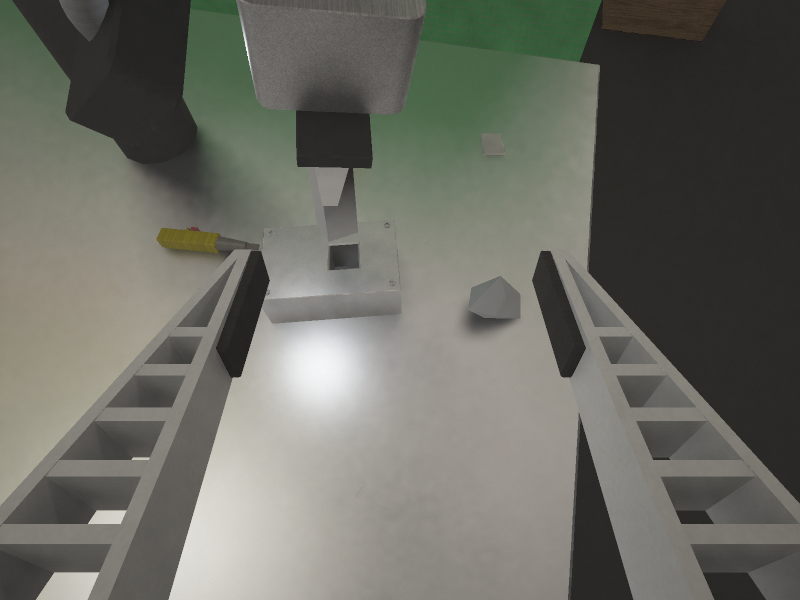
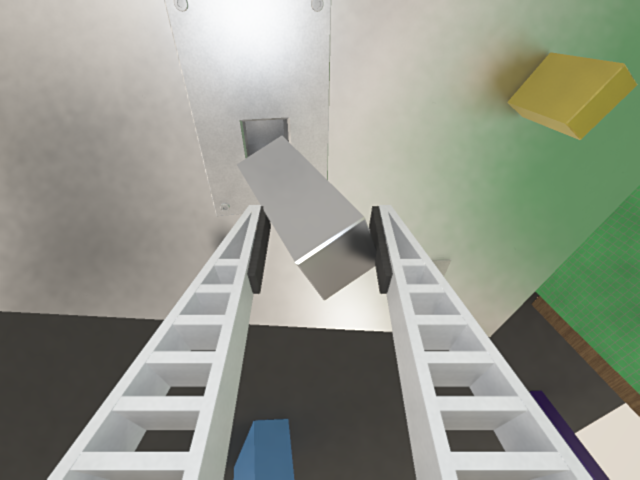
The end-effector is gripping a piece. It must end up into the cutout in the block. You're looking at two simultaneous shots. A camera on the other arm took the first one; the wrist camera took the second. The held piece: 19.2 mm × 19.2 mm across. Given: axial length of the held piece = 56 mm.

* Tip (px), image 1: (337, 228)
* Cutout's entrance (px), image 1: (343, 255)
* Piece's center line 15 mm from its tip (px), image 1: (334, 208)
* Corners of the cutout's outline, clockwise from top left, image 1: (329, 245), (357, 243), (358, 267), (329, 269)
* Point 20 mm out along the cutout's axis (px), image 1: (339, 238)
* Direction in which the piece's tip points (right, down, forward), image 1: [-0.01, 0.69, 0.73]
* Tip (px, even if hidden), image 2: (271, 170)
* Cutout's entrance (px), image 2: (267, 143)
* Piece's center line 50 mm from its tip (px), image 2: (332, 249)
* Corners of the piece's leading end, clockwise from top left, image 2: (237, 164), (281, 136), (301, 175), (263, 200)
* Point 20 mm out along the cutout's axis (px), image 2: (270, 160)
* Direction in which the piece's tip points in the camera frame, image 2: [-0.43, -0.58, 0.69]
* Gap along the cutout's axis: 29 mm
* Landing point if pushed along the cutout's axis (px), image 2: (267, 142)
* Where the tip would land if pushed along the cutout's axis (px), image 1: (343, 255)
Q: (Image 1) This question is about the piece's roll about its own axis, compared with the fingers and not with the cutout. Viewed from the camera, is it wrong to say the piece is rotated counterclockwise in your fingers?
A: No
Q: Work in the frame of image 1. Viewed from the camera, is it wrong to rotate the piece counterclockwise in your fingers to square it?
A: Yes
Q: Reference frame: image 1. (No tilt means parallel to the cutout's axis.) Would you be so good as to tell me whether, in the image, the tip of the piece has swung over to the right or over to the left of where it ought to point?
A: It has swung 5° over to the left.
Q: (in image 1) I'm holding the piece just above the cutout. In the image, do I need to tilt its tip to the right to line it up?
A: Yes
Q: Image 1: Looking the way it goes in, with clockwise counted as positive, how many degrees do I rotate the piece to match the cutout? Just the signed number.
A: +24
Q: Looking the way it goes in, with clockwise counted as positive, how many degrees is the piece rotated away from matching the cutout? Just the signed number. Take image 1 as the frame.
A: -24
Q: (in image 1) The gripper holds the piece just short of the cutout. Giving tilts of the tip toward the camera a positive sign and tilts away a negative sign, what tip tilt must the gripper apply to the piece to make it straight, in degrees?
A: -14°
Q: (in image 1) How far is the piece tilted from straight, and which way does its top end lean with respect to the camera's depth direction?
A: 14 degrees, top end away from the camera
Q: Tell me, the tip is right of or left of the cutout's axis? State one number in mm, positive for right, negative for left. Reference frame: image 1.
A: 0
